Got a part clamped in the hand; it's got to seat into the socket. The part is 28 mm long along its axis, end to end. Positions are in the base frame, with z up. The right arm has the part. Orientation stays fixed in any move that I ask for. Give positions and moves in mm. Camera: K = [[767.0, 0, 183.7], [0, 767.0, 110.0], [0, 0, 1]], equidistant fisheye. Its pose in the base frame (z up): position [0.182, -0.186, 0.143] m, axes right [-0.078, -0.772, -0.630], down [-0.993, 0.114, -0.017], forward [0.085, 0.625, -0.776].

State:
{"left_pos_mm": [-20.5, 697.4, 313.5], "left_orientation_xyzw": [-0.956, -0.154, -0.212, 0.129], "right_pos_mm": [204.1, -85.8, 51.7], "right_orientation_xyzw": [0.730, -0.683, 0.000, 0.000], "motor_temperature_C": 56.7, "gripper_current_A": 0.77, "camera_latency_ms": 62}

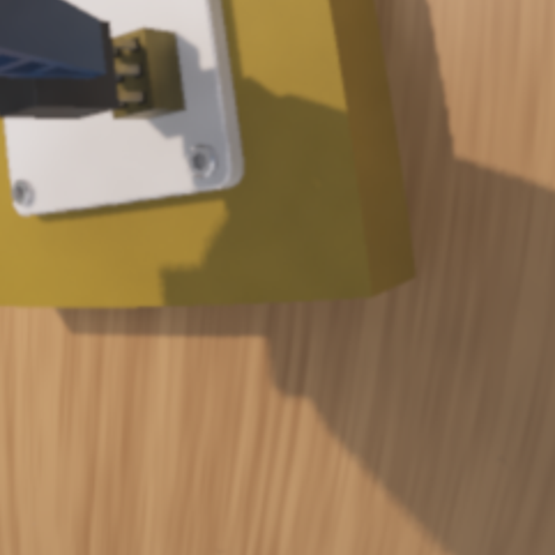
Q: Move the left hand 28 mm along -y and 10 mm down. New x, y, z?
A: [-20.5, 669.4, 303.5]
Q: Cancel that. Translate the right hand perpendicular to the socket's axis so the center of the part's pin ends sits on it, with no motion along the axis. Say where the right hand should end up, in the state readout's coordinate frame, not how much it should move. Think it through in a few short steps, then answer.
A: Now at [204.1, -85.8, 51.7]
Move by [0.0, -0.1, 0.0]
x: 204.1 + 0.0 = 204.1
y: -85.8 - 0.1 = -85.9
z: 51.7 + 0.0 = 51.7
Final answer: [204.1, -85.9, 51.7]
